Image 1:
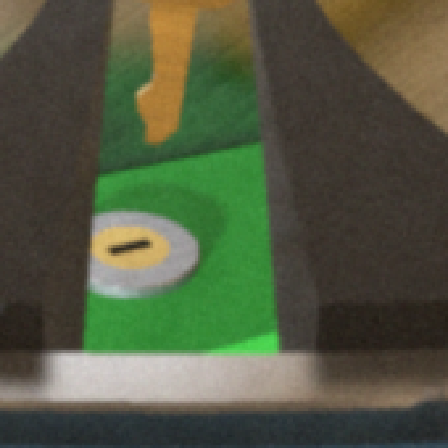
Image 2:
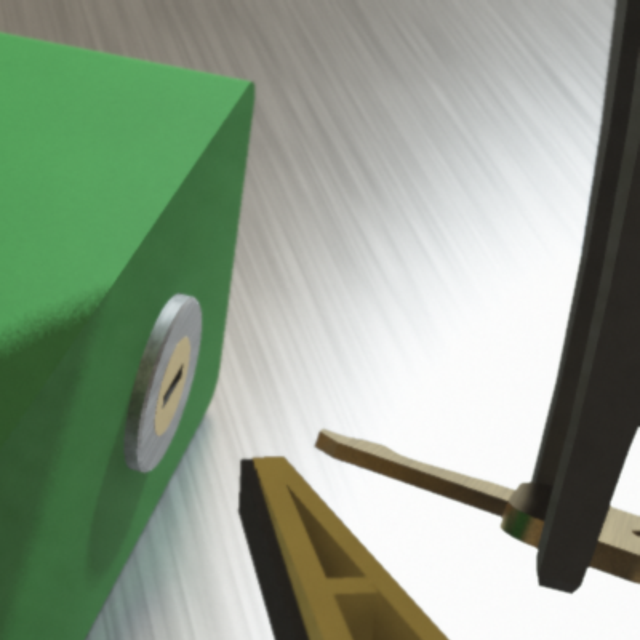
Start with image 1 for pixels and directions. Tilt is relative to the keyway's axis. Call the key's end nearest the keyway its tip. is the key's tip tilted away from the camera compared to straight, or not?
no
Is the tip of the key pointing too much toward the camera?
Yes
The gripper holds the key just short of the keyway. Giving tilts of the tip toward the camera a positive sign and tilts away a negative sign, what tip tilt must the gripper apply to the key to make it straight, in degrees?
-2.5°
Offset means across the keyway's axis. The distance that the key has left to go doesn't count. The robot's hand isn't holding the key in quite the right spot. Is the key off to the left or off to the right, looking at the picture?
It's off to the right.
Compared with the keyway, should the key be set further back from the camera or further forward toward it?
Further forward
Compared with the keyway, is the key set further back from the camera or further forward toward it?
Further back
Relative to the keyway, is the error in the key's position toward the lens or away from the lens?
Away from the lens
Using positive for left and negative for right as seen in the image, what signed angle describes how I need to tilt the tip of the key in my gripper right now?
-5.3°
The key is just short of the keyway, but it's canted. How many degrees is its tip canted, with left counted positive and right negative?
+5.3°
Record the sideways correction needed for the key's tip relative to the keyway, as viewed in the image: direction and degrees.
Right, 5.3°
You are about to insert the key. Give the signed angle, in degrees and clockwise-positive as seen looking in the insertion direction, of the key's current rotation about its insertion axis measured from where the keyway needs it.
+28.4°
